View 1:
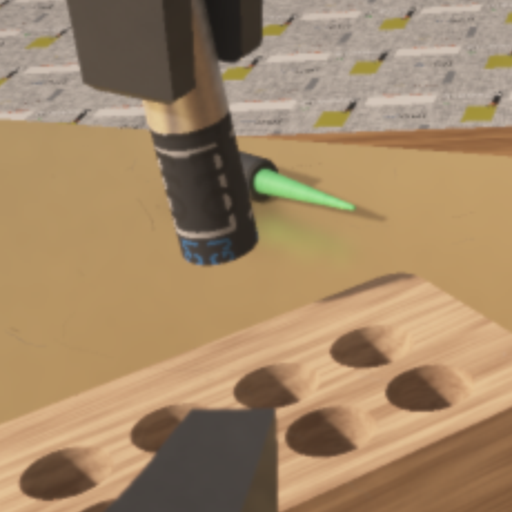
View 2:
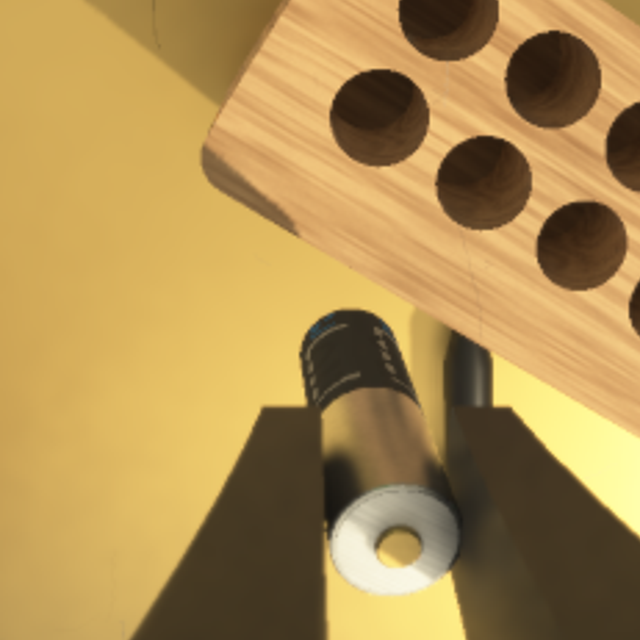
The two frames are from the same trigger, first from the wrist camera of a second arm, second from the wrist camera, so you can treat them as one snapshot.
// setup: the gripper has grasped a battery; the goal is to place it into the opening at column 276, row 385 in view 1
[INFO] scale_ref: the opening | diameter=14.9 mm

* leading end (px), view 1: (220, 246)
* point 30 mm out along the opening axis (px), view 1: (248, 226)
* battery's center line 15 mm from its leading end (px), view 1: (203, 174)
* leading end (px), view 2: (348, 353)
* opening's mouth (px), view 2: (484, 183)
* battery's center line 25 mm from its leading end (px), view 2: (369, 433)
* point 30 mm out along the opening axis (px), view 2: (519, 243)
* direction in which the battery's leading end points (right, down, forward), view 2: [-0.08, -0.31, 0.95]
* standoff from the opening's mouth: 1.38 cm
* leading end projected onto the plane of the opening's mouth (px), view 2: (346, 318)
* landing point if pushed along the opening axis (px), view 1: (233, 313)
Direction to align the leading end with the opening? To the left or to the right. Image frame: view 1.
right
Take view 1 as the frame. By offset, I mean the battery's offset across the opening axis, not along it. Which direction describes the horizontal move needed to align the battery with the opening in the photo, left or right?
Right
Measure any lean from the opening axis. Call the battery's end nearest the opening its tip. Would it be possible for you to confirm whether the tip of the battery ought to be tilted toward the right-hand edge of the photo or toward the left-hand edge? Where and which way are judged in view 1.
It ought to be tilted toward the left-hand edge.
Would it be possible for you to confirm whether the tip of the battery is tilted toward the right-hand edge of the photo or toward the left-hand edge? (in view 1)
It is tilted toward the right-hand edge.
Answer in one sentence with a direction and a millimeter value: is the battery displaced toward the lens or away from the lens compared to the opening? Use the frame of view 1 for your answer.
It is displaced 29.7 mm away from the lens.
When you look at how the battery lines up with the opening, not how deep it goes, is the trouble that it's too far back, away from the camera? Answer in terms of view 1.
Yes
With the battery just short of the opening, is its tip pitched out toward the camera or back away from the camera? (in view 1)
Back away from the camera
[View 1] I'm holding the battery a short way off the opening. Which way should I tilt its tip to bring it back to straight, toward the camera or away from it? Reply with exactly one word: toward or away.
toward
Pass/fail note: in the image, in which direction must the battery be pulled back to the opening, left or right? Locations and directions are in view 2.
Right
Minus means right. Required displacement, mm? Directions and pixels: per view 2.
-26.1 mm
